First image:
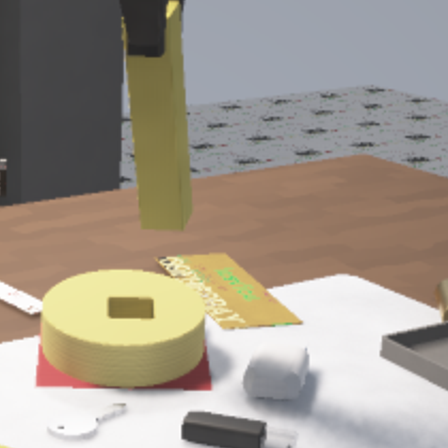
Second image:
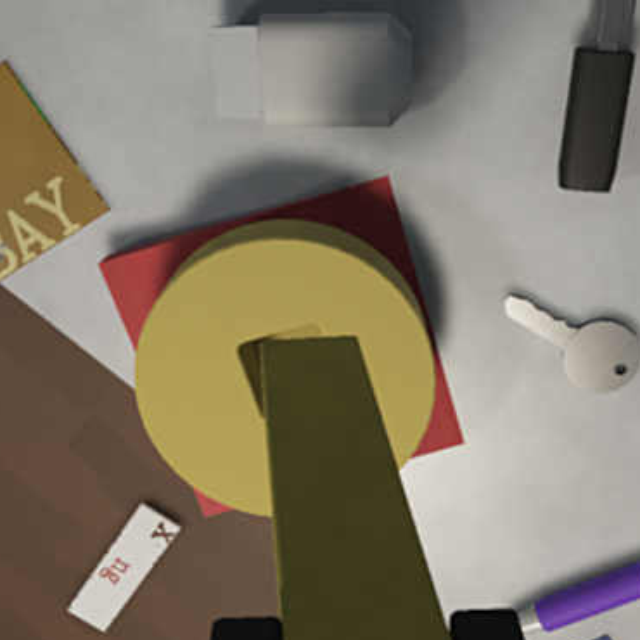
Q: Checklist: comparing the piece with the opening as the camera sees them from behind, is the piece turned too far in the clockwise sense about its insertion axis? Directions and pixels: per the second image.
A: Yes
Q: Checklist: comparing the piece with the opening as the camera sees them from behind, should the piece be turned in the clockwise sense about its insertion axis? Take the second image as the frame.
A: No
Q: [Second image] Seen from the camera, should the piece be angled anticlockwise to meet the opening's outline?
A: Yes
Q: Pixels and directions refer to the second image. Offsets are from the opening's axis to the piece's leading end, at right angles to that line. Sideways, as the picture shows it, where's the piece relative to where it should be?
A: Too far right
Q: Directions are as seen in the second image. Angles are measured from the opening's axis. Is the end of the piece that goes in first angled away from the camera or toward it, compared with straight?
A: toward
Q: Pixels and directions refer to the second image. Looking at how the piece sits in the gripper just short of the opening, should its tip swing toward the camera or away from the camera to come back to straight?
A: Its tip should swing 5° away from the camera.
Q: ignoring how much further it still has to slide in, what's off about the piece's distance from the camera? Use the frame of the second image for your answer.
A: it's too close
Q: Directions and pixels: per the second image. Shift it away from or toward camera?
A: Away
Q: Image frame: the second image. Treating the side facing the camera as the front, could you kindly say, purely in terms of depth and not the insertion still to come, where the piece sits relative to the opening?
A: In front of it
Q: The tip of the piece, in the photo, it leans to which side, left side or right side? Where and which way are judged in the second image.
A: left
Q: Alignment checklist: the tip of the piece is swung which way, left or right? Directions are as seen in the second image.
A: left
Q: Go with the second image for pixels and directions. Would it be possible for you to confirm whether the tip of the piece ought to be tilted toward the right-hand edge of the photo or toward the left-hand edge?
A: It ought to be tilted toward the right-hand edge.
